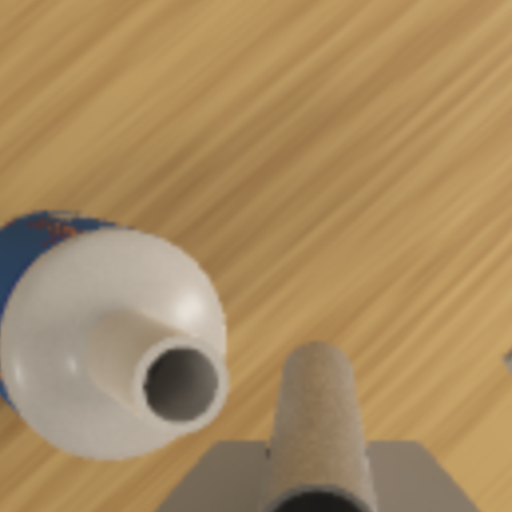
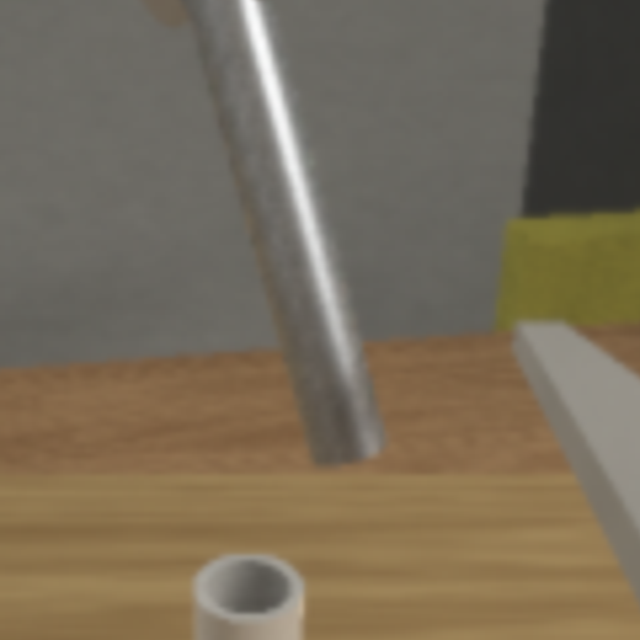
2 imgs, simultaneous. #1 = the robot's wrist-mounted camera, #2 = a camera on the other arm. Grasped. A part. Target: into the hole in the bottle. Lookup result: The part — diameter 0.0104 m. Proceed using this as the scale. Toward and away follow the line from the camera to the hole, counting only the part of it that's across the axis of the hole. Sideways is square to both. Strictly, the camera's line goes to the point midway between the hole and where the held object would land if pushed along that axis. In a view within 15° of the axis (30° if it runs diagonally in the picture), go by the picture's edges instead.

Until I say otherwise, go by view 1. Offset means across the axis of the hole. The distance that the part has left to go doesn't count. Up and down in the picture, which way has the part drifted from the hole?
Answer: Up

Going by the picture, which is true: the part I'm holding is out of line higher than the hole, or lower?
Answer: higher

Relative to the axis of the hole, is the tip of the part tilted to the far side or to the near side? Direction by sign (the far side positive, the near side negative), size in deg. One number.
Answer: 22

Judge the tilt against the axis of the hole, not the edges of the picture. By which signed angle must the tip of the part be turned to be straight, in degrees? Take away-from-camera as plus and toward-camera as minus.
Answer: -22°

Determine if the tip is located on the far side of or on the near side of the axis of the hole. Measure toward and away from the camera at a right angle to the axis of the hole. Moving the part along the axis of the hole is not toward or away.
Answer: far side

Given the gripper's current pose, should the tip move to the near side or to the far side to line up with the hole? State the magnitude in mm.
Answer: near side, 8.6 mm

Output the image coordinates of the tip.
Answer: [317, 377]

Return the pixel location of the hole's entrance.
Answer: [181, 385]

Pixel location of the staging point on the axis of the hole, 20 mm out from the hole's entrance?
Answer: [222, 409]

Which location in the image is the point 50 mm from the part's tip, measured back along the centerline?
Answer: [317, 439]

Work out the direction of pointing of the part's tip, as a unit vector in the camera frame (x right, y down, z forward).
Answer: [0.00, -0.19, 0.98]

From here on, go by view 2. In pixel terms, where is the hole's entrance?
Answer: [248, 586]

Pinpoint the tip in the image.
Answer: [349, 451]

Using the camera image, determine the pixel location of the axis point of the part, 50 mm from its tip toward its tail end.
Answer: [250, 83]

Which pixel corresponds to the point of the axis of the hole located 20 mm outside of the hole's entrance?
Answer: [250, 470]

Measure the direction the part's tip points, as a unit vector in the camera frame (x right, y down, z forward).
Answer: [0.27, 0.95, 0.16]

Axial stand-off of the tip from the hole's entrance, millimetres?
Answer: 25.5 mm

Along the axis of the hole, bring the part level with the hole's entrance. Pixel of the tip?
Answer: [340, 604]

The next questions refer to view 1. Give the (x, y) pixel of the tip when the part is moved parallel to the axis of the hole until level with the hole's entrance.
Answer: [255, 349]
